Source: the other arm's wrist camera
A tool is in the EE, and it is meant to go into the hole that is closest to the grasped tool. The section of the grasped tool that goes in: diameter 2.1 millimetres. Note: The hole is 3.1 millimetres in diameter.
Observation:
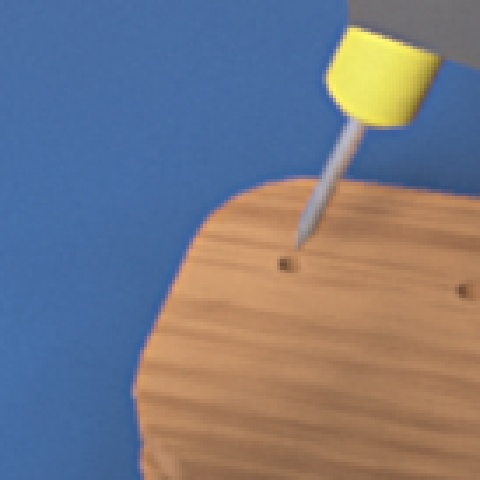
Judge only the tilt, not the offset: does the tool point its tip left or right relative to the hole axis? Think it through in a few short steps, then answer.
Tip at (296, 248)
20 mm back along its center line: (361, 116)
If it were straight, that would be at (294, 100)
The difference has a component of 67.1 px right
At about 9.19 px/mm, that's 67.1 / 9.19 = 7.3 mm
Its tail end leans asin(7.3 / 20) = 21° that way, so its tip points left
Answer: left

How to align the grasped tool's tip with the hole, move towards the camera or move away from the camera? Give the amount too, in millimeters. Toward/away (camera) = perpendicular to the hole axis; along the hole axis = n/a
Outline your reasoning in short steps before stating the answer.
Tip at (296, 248), hole at (291, 264)
Gap along the axis ≈ 4.7 mm
Pushed straight in, it lands at (296, 281)
Its miss has a component of 17.7 px towards the camera
Scale that way ≈ 5.77 px/mm
Offset = 17.7 / 5.77 = 3.1 mm
Answer: 3.1 mm away

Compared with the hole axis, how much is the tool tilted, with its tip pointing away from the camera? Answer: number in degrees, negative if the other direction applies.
3
